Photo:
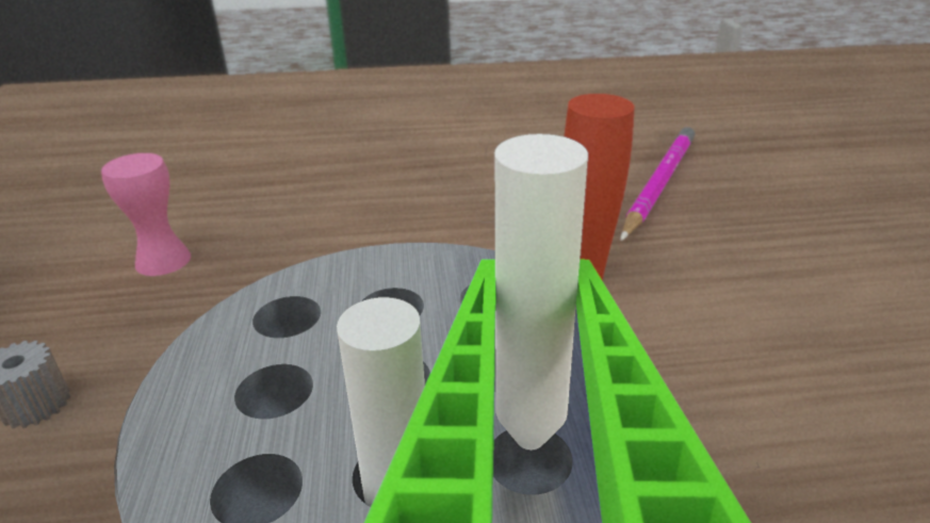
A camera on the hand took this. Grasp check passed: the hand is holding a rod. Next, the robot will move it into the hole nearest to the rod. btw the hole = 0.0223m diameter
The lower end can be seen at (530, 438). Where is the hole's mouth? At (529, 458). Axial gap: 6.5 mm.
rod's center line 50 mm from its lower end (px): (536, 280)
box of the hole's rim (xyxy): [486, 425, 572, 494]
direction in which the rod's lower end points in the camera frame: [0.01, 0.84, 0.55]
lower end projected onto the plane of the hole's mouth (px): (529, 455)
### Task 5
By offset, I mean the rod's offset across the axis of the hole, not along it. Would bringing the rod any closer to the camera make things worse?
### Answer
No
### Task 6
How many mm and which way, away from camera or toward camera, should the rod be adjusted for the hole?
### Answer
1 mm toward the camera.
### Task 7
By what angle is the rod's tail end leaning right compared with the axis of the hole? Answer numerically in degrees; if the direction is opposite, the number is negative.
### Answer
0
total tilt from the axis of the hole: 0 degrees
